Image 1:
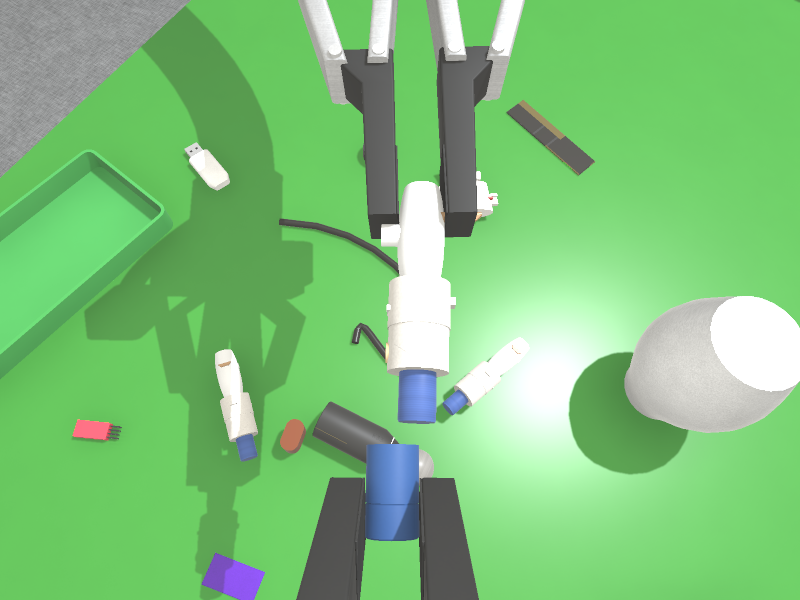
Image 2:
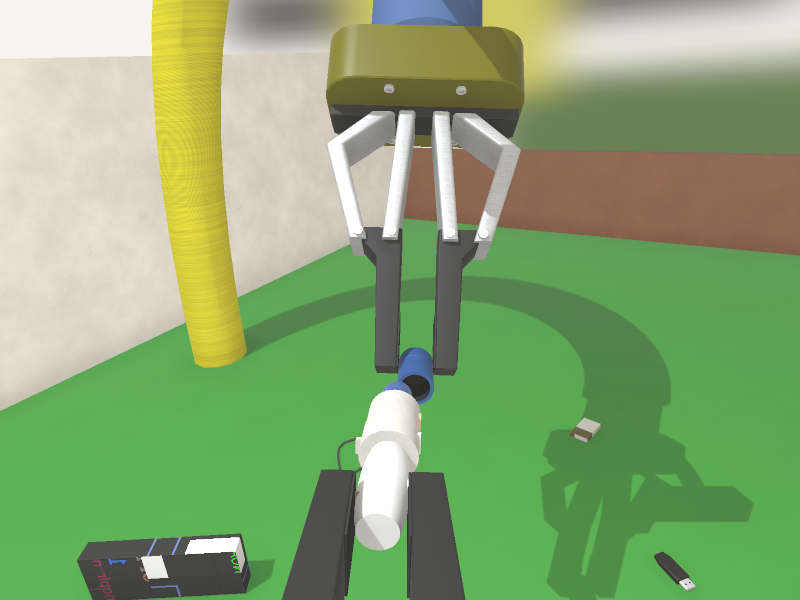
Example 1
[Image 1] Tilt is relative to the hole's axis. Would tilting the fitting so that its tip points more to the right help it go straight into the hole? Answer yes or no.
yes

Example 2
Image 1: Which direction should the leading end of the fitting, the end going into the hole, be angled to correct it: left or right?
right

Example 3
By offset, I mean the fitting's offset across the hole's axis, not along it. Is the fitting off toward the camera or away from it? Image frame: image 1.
toward

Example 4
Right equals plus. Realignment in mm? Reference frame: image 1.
-7 mm

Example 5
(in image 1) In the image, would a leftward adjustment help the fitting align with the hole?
Yes
